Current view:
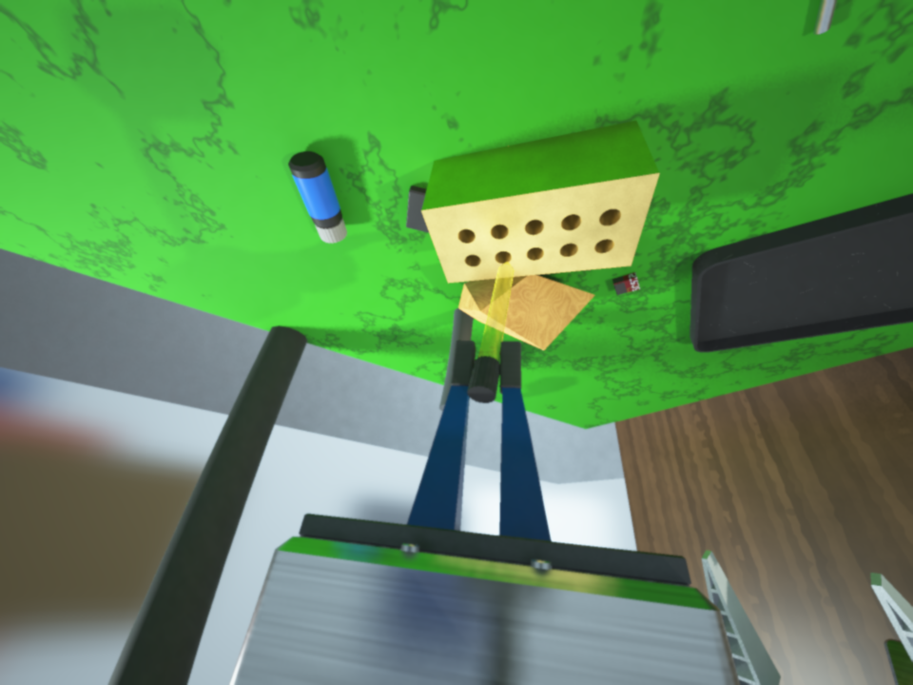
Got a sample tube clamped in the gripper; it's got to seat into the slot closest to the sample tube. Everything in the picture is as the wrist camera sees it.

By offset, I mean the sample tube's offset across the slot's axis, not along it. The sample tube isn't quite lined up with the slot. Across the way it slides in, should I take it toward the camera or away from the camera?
away
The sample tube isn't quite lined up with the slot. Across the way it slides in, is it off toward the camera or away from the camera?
toward
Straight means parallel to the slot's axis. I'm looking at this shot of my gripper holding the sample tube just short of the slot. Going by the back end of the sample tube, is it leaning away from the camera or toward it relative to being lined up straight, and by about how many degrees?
Toward the camera, 13°
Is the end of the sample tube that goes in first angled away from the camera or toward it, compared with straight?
away
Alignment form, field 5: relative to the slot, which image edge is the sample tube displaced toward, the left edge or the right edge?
Right edge
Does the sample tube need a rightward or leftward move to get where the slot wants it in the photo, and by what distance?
Leftward, 3 mm
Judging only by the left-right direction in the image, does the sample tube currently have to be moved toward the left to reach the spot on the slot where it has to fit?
Yes
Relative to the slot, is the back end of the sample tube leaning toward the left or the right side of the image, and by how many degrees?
Toward the left side, 6 degrees
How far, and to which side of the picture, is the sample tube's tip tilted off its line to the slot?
6° to the right
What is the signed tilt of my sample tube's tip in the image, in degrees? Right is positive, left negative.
6°
